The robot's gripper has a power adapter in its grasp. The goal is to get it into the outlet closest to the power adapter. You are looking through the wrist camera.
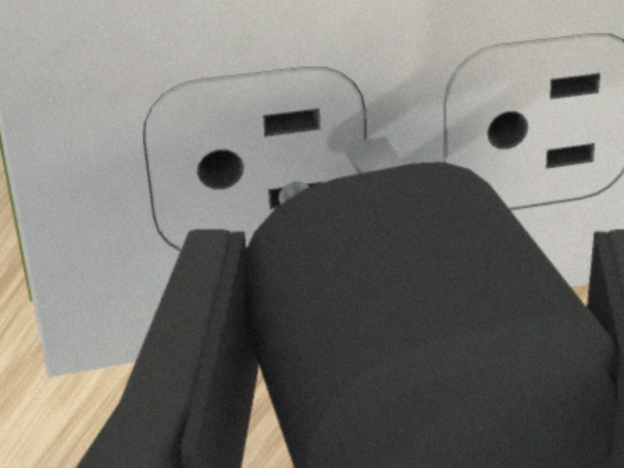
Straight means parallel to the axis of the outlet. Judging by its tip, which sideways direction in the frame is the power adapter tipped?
Left
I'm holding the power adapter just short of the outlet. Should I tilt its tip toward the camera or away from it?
Away from the camera.
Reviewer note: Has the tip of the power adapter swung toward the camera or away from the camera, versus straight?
The tip has swung 2.0° toward the camera.
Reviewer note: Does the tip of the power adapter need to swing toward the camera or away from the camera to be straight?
The tip needs to swing 2.0° away from the camera.
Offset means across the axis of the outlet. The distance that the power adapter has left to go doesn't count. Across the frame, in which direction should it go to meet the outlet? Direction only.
left
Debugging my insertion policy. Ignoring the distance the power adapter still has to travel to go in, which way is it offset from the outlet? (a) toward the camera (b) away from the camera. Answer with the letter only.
b
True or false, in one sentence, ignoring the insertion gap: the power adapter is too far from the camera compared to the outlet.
True, it is too far from the camera.
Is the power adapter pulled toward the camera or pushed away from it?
pushed
